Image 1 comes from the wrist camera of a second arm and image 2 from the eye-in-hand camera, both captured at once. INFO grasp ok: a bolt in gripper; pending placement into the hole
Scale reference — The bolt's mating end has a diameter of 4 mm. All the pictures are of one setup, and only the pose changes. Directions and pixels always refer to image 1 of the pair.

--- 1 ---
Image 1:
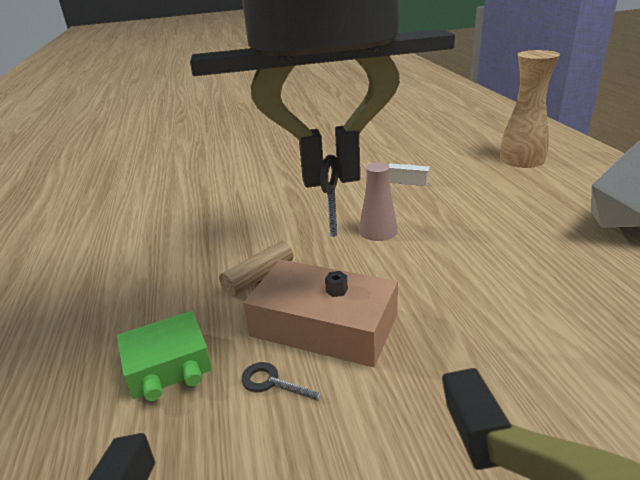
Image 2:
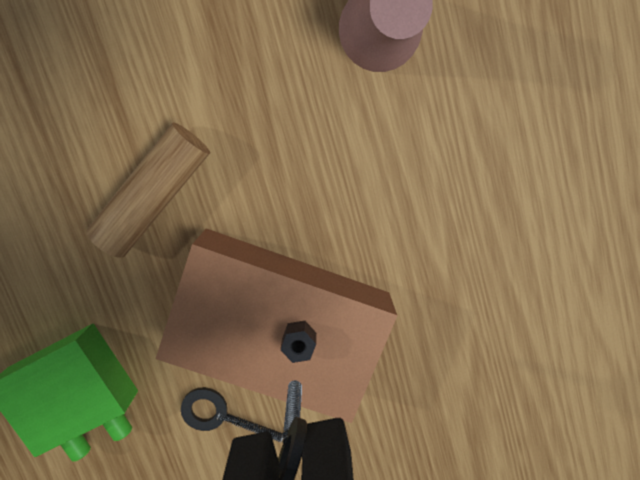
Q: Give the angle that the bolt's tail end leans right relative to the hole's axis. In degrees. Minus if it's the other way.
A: 0
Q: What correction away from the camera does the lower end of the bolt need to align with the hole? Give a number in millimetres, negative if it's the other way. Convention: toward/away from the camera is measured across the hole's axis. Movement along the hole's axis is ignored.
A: 0
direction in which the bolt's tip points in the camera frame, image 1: [0.07, 0.85, 0.52]

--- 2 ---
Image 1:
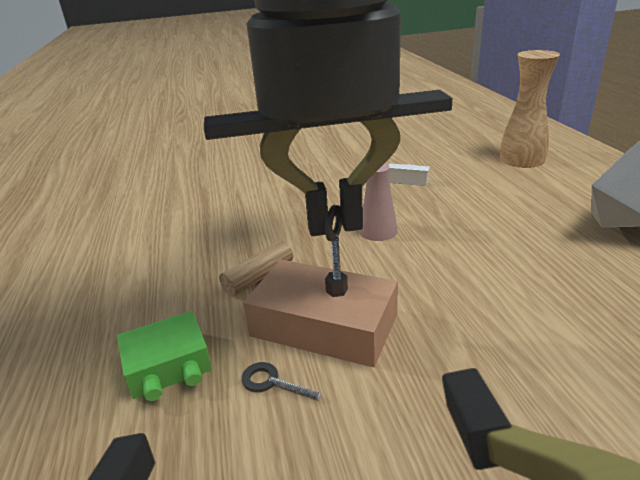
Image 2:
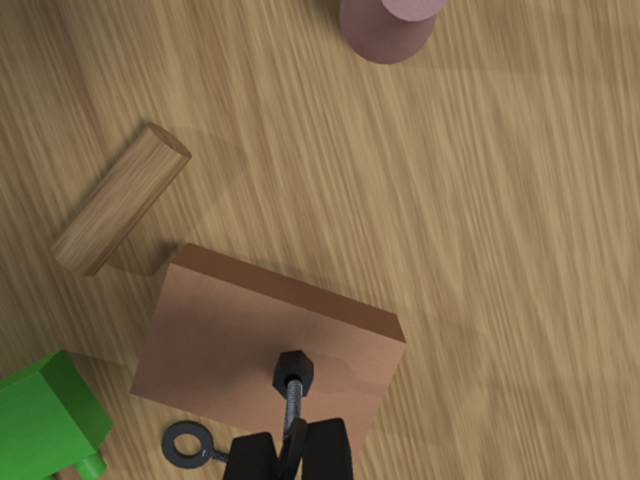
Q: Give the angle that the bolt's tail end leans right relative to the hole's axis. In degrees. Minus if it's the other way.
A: 0
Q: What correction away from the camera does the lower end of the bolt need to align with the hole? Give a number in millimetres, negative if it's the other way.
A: 1
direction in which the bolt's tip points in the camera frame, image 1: [0.07, 0.85, 0.52]

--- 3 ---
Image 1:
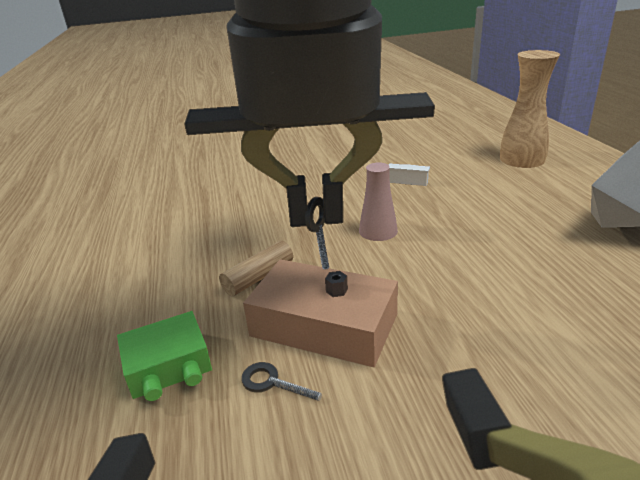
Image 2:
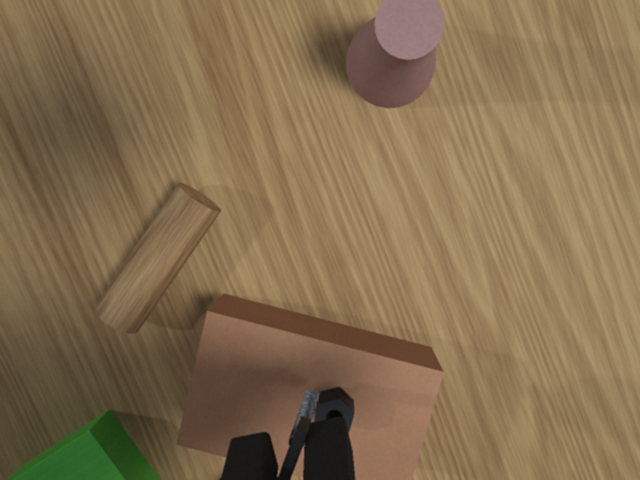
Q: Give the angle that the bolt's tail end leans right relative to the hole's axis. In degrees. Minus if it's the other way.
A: -5
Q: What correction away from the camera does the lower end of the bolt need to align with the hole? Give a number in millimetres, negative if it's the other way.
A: -8
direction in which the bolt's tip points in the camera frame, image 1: [0.15, 0.84, 0.52]

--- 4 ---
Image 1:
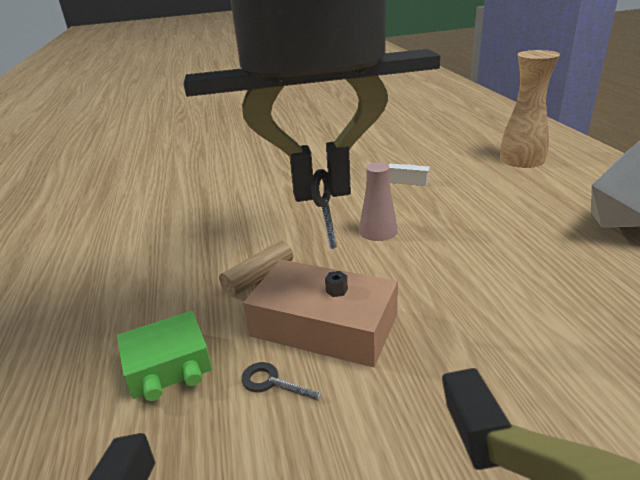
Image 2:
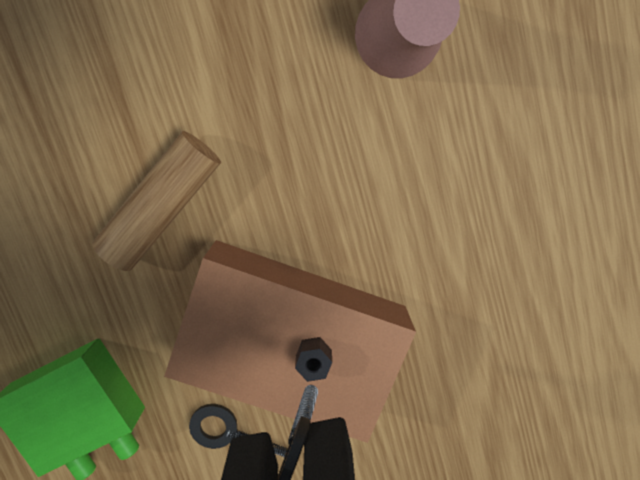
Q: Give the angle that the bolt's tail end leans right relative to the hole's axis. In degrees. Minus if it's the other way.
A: -7
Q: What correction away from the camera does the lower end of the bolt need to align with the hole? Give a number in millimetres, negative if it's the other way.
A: -1
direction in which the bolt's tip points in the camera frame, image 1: [0.18, 0.87, 0.46]
